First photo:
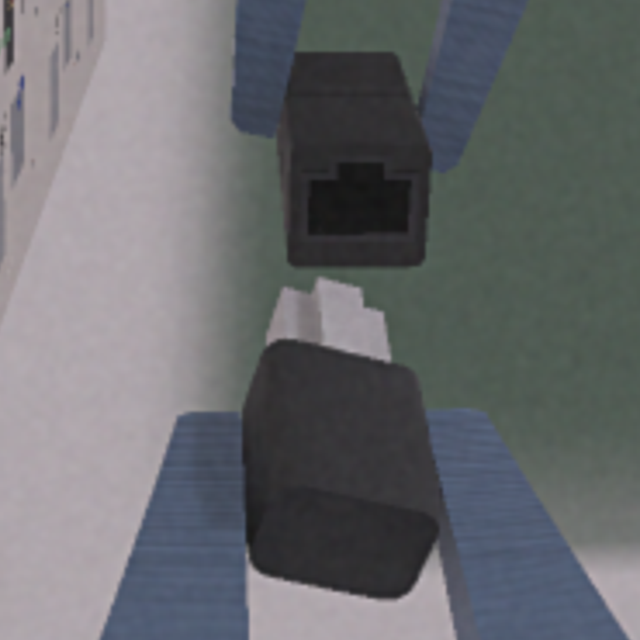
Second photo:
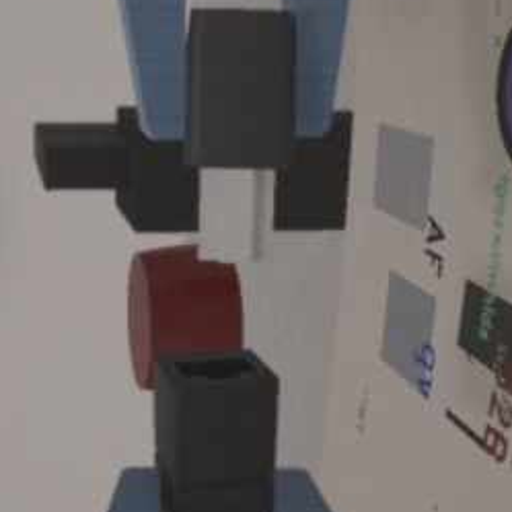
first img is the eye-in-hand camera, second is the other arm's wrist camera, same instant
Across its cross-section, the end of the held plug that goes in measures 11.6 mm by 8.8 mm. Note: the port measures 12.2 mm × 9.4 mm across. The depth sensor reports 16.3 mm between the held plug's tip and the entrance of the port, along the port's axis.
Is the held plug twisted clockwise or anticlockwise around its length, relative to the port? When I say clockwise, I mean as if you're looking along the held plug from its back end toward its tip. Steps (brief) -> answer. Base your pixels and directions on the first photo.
Across its tip, its midline runs from [274, 310] to [373, 335]
Matched to the port, that would run from [272, 322] to [375, 323]
So it's rolled about 15° clockwise
Final answer: clockwise

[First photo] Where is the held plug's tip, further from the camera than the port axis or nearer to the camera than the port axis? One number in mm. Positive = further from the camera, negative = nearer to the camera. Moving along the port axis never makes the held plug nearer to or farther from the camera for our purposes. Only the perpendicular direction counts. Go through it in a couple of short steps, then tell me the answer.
The first photo: tip at [324, 323], port at [359, 207]
The second photo: tip at [234, 257], port at [214, 367]
Let g be the gap along the axis, d the offset away from the first photo's camera, and s the offset to the right in the first photo
s ≈ -6.2 mm
In the first photo it looks 11.9 mm out along the axis: 0.43 g + 0.9 d + 0.04 s = 11.9
In the second photo it looks 18.0 mm out along the axis: 0.94 g + 0.29 d - 0.15 s = 18.0
Solving: g = 16.4 mm, d = 5.7 mm
Final answer: 5.7

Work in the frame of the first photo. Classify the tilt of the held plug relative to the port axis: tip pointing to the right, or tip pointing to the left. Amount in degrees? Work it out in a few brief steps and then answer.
Tip at [324, 323]
30 mm back along its center line: [338, 481]
If it were straight, that would be at [344, 481]
The difference has a component of 5.8 px to the left
At about 10.72 px/mm, that's 5.8 / 10.72 = 0.5 mm
Its back end leans asin(0.5 / 30) = 1° that way, so its tip points to the right
Final answer: right, 1°
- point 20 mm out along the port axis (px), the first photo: [375, 285]
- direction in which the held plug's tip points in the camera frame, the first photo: [0.04, -0.33, 0.94]
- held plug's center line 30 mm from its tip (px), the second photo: [238, 71]
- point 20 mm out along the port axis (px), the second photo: [216, 243]
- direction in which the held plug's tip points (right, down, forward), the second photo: [-0.01, 0.97, 0.23]
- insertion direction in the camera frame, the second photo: [0.01, 0.97, 0.23]
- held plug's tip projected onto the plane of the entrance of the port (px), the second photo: [232, 351]
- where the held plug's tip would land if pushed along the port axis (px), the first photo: [315, 257]
